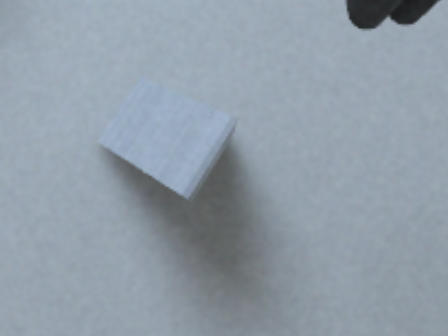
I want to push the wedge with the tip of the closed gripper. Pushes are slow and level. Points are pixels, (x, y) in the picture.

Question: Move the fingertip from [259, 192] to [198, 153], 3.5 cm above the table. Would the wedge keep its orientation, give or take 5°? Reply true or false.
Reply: true

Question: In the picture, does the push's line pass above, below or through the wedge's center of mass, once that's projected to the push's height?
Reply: Through it

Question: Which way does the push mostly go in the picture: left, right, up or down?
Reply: left
